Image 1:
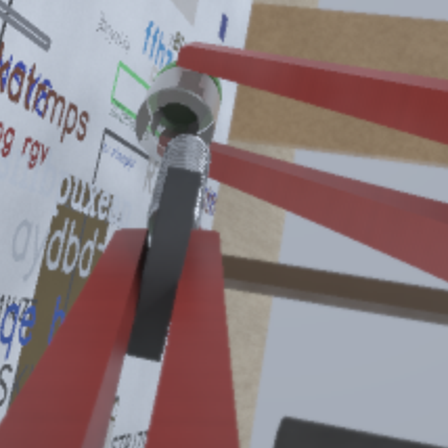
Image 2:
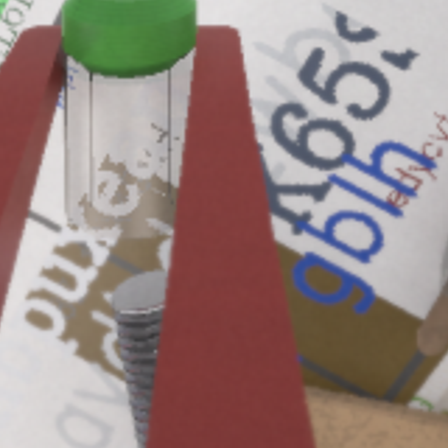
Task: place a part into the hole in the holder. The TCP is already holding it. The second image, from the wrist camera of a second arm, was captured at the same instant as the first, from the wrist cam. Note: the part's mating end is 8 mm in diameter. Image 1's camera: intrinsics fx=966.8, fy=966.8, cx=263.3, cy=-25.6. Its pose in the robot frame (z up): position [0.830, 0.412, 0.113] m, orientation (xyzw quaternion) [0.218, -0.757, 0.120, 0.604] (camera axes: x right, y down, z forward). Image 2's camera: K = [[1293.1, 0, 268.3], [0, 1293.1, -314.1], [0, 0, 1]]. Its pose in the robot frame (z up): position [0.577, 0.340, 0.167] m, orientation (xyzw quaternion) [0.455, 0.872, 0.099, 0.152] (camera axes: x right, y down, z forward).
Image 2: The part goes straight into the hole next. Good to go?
Not yet. Tilt the part's back end 10 degrees to the left and 3 degrees further from the camera, pivoting on its tip. Move the part 1.5 mm to the left and 3.6 mm further from the camera. Then guide it straight in.
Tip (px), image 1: (187, 154)
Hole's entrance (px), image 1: (174, 126)
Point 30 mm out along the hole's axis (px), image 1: (152, 189)
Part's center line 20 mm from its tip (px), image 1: (173, 220)
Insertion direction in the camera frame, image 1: [0.02, -0.14, 0.99]
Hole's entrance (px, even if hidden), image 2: (131, 208)
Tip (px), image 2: (147, 289)
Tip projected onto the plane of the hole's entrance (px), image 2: (146, 224)
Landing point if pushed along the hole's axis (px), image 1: (191, 141)

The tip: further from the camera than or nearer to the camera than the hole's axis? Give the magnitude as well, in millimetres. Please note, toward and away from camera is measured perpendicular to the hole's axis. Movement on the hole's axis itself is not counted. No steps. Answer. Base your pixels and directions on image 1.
1.6 mm further

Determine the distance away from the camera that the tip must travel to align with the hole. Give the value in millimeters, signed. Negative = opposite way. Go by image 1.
-1.6
